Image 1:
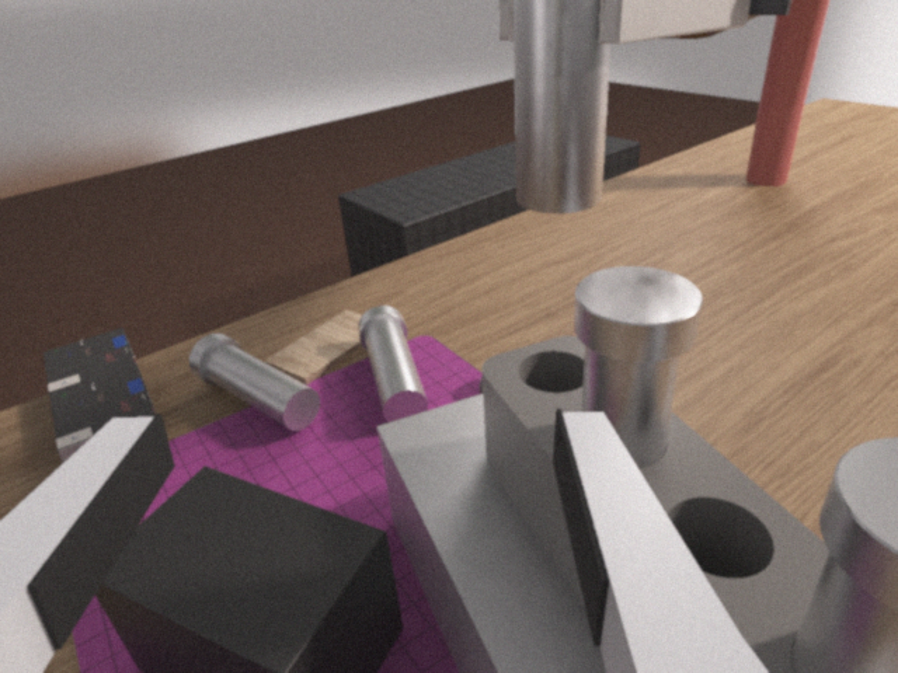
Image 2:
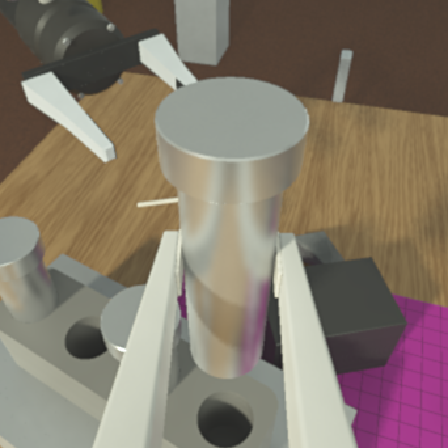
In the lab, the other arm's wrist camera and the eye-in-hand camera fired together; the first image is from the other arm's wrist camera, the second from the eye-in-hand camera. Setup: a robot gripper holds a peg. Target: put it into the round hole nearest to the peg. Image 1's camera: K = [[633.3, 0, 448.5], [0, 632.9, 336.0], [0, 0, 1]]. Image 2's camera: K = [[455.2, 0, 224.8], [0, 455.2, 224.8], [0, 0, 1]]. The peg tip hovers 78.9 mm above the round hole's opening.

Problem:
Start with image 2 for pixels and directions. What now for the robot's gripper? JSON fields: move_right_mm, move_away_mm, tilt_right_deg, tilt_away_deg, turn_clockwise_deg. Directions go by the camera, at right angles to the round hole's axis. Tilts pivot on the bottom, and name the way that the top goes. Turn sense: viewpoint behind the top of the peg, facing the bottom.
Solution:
{"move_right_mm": 0.1, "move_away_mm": -0.3, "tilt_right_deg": 0, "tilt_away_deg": 0, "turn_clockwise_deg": 0}
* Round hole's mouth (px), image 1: (554, 370)
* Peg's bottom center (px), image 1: (558, 197)
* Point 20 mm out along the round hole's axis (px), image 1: (555, 332)
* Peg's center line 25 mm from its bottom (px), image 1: (560, 129)
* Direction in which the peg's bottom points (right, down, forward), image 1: [0.07, 0.84, 0.53]
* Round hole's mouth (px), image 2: (225, 418)
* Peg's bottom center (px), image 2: (226, 344)
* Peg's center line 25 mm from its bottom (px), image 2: (227, 311)
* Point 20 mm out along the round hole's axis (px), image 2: (225, 403)
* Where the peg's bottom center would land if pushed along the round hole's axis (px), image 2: (225, 417)
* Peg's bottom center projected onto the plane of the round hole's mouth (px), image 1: (554, 371)
